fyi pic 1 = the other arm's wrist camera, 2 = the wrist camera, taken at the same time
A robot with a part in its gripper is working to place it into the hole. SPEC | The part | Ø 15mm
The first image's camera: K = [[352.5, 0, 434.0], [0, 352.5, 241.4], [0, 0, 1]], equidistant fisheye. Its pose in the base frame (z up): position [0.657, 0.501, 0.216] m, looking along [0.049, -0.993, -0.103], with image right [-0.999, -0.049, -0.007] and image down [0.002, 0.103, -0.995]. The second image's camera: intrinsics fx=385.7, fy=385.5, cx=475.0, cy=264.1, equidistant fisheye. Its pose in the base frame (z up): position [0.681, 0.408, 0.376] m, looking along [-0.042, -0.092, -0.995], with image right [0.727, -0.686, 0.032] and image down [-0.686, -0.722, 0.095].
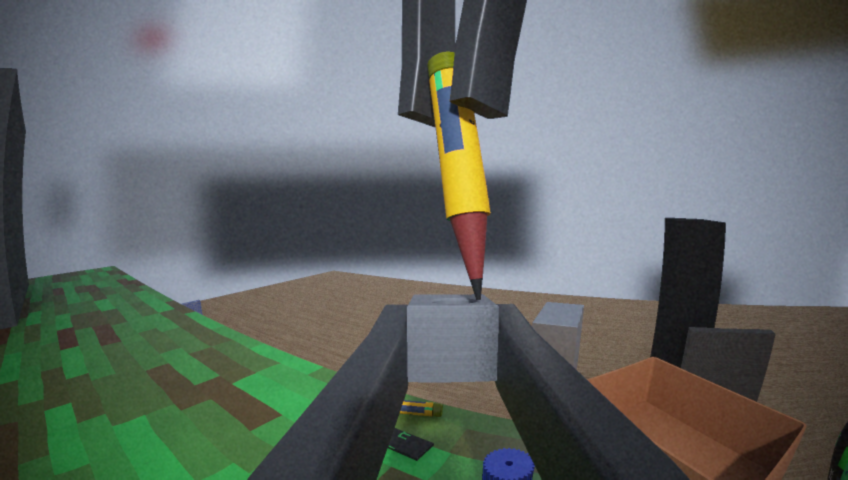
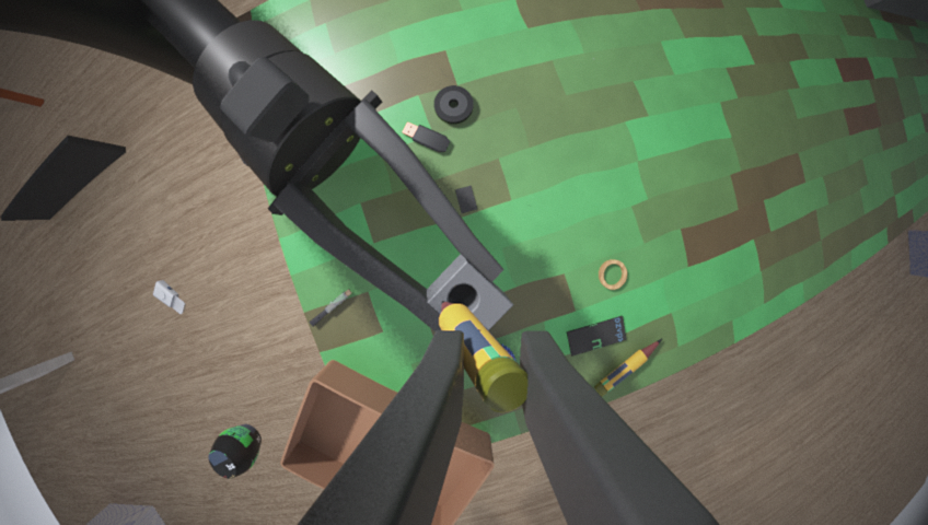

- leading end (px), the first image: (478, 299)
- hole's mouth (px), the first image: (453, 300)
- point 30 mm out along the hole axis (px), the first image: (453, 214)
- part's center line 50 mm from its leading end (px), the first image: (460, 156)
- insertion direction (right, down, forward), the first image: [0.00, 1.00, -0.04]
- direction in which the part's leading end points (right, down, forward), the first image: [0.11, 0.98, -0.15]
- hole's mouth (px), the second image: (463, 299)
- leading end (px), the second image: (443, 302)
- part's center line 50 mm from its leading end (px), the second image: (469, 338)
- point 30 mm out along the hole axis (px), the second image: (470, 318)
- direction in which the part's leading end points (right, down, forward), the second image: [-0.28, -0.19, 0.94]
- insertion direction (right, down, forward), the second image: [-0.13, -0.20, 0.97]
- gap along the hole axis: 1.1 mm
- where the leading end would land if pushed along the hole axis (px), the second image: (442, 301)
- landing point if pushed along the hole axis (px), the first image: (478, 303)

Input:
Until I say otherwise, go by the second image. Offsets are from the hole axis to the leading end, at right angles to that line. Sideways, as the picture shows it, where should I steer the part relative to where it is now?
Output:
Further right

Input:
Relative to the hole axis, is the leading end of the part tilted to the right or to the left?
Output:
left

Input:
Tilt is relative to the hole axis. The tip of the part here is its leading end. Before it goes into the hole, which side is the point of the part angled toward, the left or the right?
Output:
It's angled toward the left.

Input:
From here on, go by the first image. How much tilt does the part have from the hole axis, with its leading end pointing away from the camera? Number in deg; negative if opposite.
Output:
-5

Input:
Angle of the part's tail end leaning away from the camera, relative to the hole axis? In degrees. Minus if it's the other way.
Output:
5

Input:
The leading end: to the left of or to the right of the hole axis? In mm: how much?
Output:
right, 8.5 mm

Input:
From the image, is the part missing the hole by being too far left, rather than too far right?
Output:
No
